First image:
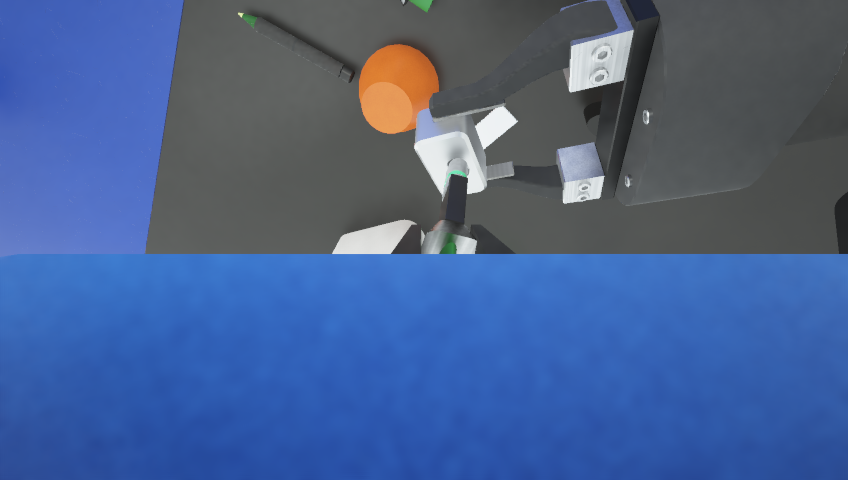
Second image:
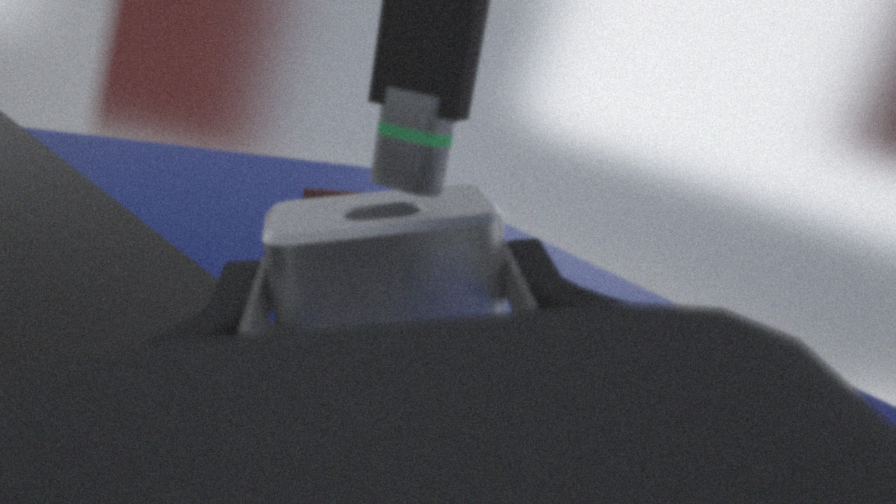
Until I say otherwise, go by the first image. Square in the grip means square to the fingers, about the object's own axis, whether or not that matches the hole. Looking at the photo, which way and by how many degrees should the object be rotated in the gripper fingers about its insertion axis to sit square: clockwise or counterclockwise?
counterclockwise, 12°
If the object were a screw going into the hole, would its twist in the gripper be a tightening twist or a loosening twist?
It would be a tightening twist of 12 degrees.
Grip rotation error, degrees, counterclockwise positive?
-12°
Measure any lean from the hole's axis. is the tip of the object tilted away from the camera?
yes
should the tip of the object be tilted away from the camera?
no
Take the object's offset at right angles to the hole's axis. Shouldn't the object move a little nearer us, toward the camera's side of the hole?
No
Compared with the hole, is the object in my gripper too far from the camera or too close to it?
It's too close to the camera.
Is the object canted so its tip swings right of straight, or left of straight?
Right
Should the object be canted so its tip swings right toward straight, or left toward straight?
Left
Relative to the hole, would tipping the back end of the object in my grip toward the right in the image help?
Yes
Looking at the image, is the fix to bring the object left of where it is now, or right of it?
The fix is to bring it right.
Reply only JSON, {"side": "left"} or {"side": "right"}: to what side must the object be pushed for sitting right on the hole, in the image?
{"side": "right"}
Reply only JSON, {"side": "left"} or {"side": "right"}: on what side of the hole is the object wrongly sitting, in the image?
{"side": "left"}
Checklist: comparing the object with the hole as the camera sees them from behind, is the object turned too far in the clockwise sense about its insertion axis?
Yes
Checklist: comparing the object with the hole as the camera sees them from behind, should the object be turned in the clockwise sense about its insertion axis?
No
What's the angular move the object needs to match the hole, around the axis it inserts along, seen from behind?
33 degrees counterclockwise
